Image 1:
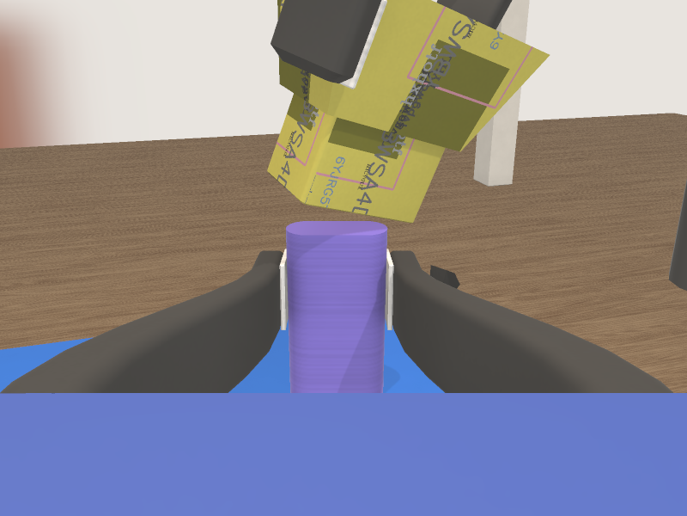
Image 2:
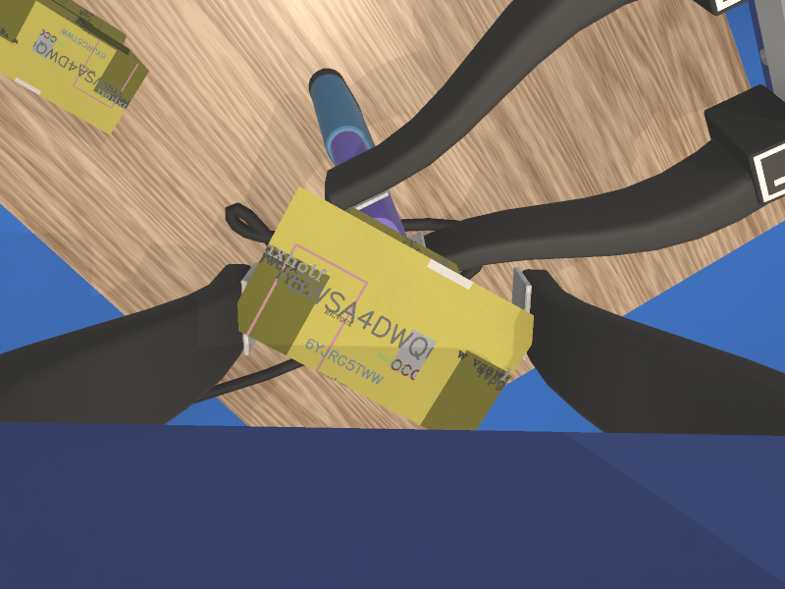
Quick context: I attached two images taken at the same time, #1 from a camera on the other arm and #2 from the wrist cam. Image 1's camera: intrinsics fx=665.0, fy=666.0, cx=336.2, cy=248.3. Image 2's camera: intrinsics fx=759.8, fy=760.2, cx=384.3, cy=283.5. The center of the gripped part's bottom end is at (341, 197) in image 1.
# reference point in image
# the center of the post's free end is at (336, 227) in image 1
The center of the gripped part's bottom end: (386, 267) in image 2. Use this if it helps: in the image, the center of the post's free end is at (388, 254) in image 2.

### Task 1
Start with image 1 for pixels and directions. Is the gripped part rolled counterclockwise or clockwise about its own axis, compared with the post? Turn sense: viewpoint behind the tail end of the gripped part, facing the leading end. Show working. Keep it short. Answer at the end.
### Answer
Across its leading end, its midline runs from (282, 186) to (392, 207)
Matched to the post, that would run from (275, 174) to (405, 220)
So it's rolled about 32° counterclockwise
Answer: Counterclockwise

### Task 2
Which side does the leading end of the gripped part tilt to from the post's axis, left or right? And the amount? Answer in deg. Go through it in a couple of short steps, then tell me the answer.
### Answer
Leading end at (341, 197)
30 mm back along its center line: (389, 73)
If it were straight, that would be at (341, 65)
The difference has a component of 48.0 px right
At about 4.56 px/mm, that's 48.0 / 4.56 = 10.5 mm
Its tail end leans asin(10.5 / 30) = 20° that way, so its leading end points left
Answer: 20° left

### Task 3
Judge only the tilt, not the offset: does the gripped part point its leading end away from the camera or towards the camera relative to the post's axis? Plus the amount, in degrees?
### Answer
1° towards

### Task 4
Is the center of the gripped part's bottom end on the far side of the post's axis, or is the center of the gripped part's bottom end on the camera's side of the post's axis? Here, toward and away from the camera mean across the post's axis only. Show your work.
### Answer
Image 1: leading end at (341, 197), post at (336, 227)
Image 2: leading end at (386, 267), post at (388, 254)
Let g be the gap along the axis, d the offset away from image 1's camera, and s the offset to the right in image 1
s ≈ 1.1 mm
In image 1 it looks 7.0 mm out along the axis: 0.95 g + 0.31 d = 7.0
In image 2 it looks -1.7 mm across the axis (right is positive): -0.98 d - 0.19 s = -1.7
Solving: g = 6.9 mm, d = 1.5 mm
Answer: Far side

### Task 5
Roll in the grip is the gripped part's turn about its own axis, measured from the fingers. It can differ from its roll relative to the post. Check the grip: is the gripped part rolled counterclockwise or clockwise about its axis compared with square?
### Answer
Clockwise
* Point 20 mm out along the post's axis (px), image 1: (336, 143)
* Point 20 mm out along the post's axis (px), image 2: (403, 295)
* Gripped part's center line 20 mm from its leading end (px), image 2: (386, 288)
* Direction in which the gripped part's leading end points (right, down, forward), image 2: [0.01, -0.26, 0.97]
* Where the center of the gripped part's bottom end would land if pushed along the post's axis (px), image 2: (382, 254)
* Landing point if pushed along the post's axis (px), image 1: (341, 225)

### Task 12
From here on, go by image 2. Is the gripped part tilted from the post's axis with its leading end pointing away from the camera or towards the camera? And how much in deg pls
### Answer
20° away

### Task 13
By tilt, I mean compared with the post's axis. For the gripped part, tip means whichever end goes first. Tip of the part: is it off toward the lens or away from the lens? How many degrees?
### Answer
Away from the lens, 20°
